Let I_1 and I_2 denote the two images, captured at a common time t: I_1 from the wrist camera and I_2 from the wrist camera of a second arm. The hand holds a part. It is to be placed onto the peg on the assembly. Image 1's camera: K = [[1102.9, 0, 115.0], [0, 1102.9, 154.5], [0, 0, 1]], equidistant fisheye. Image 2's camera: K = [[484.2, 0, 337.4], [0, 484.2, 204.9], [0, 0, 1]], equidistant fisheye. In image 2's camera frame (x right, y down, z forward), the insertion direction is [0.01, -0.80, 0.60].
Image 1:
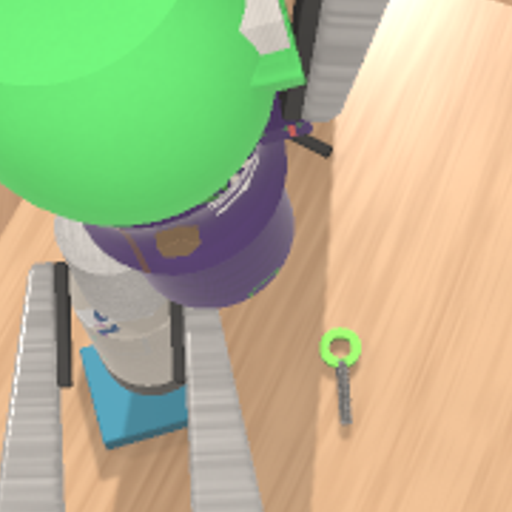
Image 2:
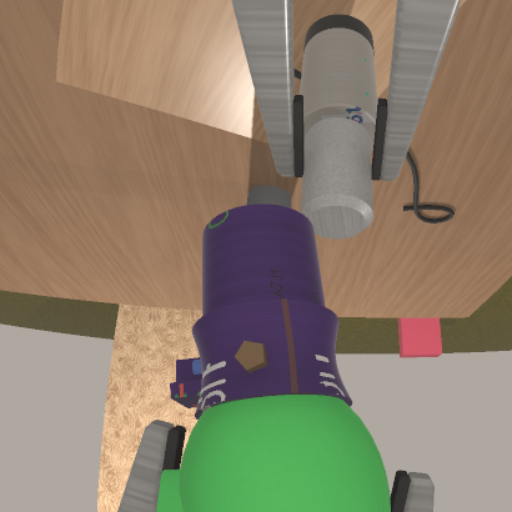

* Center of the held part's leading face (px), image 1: (213, 230)
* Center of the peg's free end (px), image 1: (106, 218)
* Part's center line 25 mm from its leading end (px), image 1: (175, 166)
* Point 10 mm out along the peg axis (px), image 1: (97, 195)
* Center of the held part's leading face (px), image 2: (258, 236)
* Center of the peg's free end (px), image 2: (336, 223)
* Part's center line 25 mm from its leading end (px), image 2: (266, 337)
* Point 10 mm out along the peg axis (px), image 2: (336, 256)
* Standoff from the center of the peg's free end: 9 mm
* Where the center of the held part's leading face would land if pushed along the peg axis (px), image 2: (262, 204)
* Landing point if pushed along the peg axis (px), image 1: (215, 251)

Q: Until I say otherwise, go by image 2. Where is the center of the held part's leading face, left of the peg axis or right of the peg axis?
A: Left

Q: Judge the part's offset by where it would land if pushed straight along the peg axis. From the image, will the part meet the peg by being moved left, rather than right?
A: No

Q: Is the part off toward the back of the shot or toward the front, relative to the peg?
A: Toward the front

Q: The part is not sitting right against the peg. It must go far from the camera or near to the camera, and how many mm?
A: Far from the camera, by 6 mm.

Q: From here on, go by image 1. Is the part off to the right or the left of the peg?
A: It's off to the right.
